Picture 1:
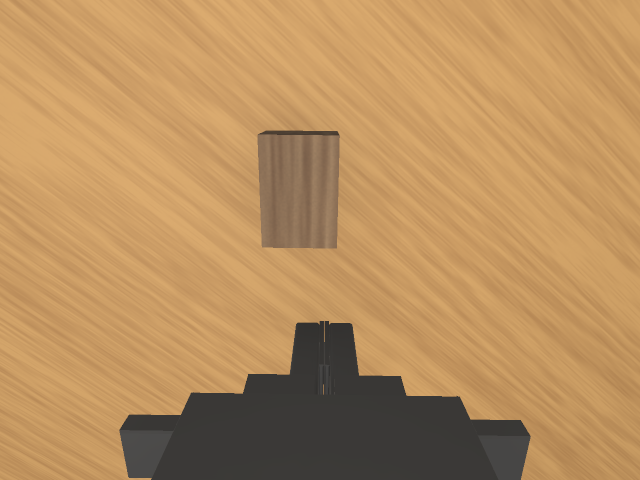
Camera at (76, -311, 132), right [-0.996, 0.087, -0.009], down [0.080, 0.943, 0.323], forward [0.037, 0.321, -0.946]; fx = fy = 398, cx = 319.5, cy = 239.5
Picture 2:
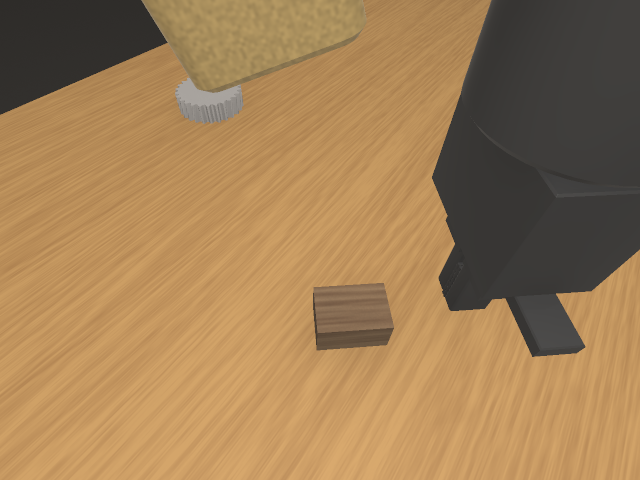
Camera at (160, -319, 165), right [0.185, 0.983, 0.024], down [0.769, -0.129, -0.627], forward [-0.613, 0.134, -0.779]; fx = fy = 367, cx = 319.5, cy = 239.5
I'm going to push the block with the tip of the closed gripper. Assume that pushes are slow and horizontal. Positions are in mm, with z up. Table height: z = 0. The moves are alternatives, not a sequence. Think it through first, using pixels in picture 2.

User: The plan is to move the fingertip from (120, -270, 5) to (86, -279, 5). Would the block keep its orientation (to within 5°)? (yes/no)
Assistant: Center of mass: (350, 316)
Path: (406, 388) to (365, 318)
Looking along the push, its line passes 7 mm right of the center of mass.
Pushing on the right turns it counterclockwise.
Answer: no

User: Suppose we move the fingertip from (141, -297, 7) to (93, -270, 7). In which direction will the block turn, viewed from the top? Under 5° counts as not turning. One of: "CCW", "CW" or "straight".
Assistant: Center of mass: (350, 316)
Path: (357, 457) to (388, 328)
Looking along the push, its line passes 18 mm right of the center of mass.
Pushing on the right turns it counterclockwise.
Answer: CCW

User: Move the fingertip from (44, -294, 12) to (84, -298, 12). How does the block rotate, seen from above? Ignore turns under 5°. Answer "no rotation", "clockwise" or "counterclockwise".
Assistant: Center of mass: (350, 316)
Path: (318, 247) to (325, 316)
Looking along the push, its line passes 12 mm right of the center of mass.
Pushing on the right turns it counterclockwise.
Answer: counterclockwise
